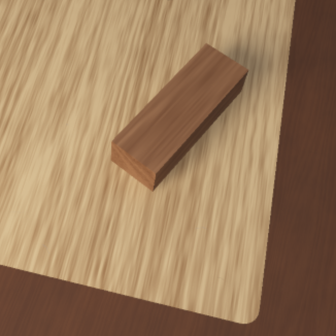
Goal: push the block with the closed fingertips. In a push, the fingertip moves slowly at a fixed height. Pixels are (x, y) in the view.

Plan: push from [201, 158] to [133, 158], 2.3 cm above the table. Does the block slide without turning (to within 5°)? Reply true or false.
false
